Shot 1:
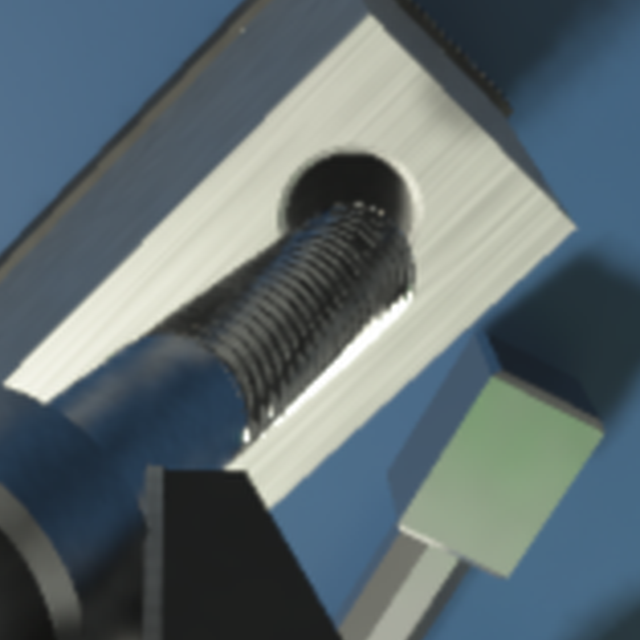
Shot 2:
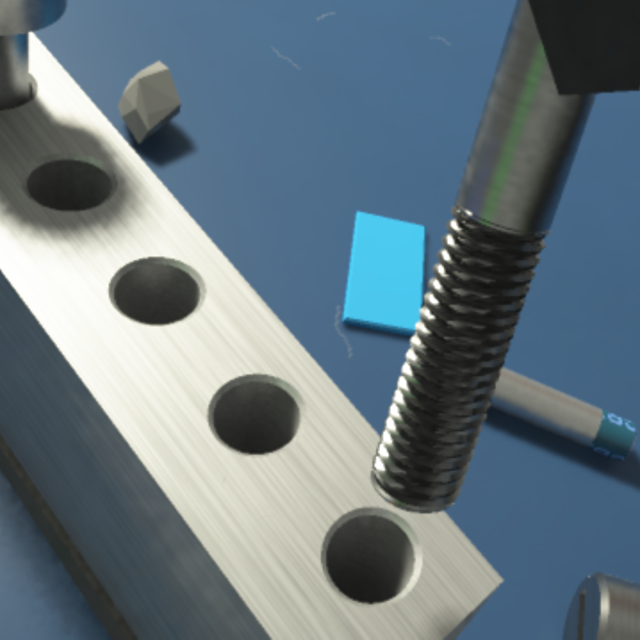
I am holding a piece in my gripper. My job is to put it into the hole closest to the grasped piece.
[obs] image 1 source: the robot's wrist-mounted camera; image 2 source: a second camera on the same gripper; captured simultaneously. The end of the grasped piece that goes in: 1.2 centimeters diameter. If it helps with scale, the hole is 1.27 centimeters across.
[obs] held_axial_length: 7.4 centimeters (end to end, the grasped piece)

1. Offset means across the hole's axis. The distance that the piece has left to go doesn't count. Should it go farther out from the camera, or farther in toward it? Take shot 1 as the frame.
Farther out from the camera, 0.8 mm.

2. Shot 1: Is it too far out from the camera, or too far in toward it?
Too far in toward the camera, 0.8 mm.

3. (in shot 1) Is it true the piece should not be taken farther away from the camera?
No

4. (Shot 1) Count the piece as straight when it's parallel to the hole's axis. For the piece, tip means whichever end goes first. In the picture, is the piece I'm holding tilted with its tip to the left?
No

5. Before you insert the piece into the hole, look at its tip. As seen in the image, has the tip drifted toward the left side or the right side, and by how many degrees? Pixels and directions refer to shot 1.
The right side, 24 degrees

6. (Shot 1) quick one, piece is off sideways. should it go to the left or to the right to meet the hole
to the right

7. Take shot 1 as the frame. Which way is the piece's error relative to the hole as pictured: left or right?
Left
